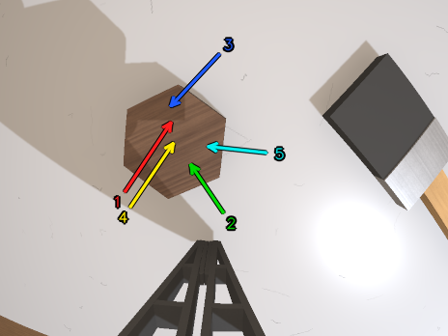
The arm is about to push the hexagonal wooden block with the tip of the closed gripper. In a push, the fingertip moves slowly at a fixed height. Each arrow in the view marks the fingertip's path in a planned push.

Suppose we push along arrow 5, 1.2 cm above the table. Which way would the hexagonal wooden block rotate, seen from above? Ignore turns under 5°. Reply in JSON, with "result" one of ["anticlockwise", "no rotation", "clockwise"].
{"result": "no rotation"}
